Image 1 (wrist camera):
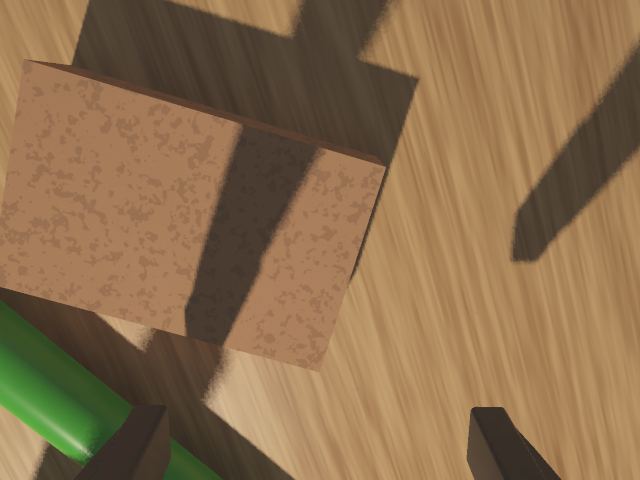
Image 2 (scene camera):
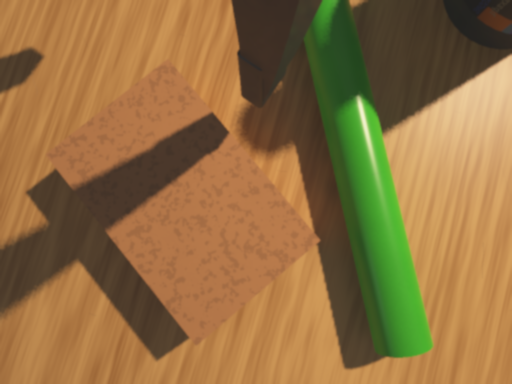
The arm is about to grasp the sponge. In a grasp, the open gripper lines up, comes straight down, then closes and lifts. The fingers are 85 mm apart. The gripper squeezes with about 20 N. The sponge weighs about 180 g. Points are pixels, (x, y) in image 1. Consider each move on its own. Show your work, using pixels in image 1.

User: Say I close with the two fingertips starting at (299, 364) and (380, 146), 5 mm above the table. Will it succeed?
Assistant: Way in: clear.
The fingers overlap it by 25 mm from their tips.
Width at the pads: 69 mm
Once gripped, the pads press on it head-on.
Weight: about 180 g
Center of mass: (193, 216), 51 mm horizontally from the middle of where it's gripped
The pads can hold that.
Answer: Yes.

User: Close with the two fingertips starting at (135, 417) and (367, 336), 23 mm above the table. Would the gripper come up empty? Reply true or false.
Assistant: Way in: clear.
The fingers overlap it by 6 mm from their tips.
They meet a corner or a slope.
That's too steep for friction to hold.
Answer: true

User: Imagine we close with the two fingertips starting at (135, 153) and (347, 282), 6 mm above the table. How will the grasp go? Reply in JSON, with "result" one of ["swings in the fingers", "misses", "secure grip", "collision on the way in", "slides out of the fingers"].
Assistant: Way in: a finger hits the sponge at (118, 133).
Answer: {"result": "collision on the way in"}

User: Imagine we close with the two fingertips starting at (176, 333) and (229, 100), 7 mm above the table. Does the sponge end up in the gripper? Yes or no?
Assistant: Way in: clear.
The fingers overlap it by 23 mm from their tips.
Width at the pads: 69 mm
Once gripped, the pads press on it head-on.
Weight: about 180 g
Center of mass: (193, 216), 2 mm horizontally from the middle of where it's gripped
The pads can hold that.
Answer: Yes

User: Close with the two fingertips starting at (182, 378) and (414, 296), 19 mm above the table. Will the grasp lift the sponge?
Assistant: Way in: clear.
The fingers overlap it by 11 mm from their tips.
They meet a corner or a slope.
That's too steep for friction to hold.
Answer: No

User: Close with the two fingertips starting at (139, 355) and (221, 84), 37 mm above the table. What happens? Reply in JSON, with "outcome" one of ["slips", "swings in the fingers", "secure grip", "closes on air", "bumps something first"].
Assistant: Way in: clear.
Between the pads: nothing. They close 7 mm short of it.
Answer: {"outcome": "closes on air"}

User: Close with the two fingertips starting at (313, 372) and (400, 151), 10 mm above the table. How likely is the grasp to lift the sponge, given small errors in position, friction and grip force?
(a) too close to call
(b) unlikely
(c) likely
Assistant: Way in: clear.
The fingers overlap it by 20 mm from their tips.
Width at the pads: 69 mm
Once gripped, the pads press on it head-on.
Weight: about 180 g
Center of mass: (193, 216), 53 mm horizontally from the middle of where it's gripped
The pads can hold that.
Answer: c

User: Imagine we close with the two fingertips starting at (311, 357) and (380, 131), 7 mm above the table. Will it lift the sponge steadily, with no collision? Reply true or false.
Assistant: Way in: clear.
The fingers overlap it by 23 mm from their tips.
Width at the pads: 69 mm
Once gripped, the pads press on it head-on.
Weight: about 180 g
Center of mass: (193, 216), 51 mm horizontally from the middle of where it's gripped
The pads can hold that.
Answer: true
